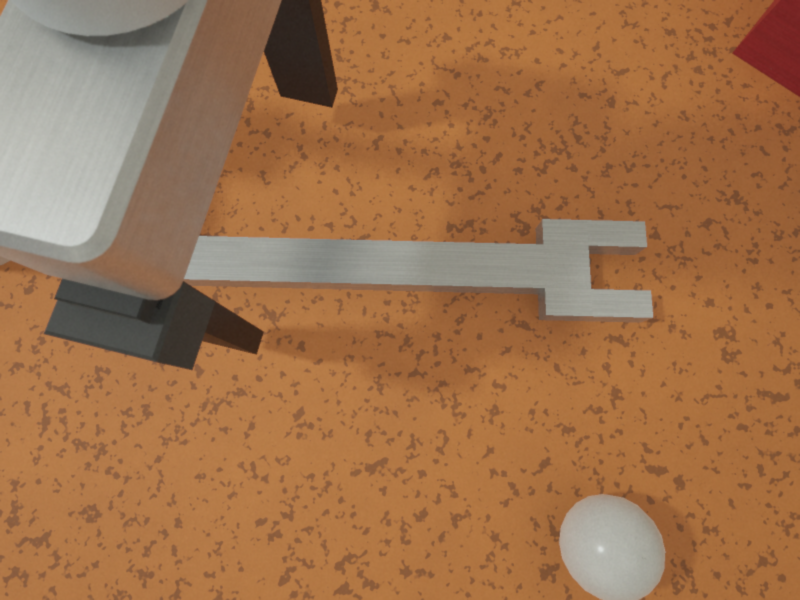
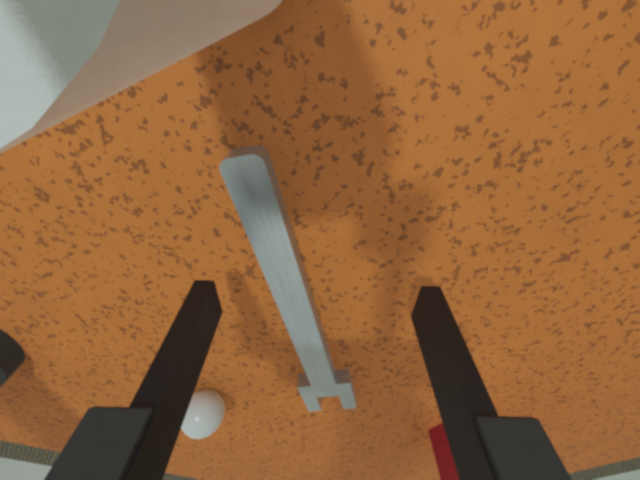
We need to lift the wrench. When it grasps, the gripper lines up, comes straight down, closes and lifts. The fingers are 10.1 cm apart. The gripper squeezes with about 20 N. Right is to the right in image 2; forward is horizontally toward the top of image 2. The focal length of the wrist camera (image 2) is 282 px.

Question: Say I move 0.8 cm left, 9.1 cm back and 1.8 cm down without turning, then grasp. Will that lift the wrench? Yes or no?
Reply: Yes
